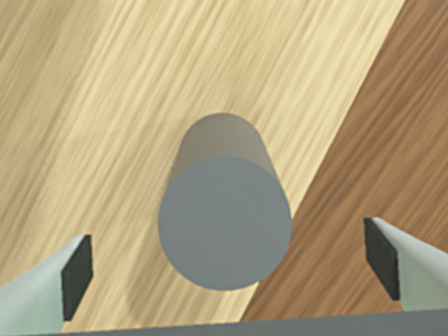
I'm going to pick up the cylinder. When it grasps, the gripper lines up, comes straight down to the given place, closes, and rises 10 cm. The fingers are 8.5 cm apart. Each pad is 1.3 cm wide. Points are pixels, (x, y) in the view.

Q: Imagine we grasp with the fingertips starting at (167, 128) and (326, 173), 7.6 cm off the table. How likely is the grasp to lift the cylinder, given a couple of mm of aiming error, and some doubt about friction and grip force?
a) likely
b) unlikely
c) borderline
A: c
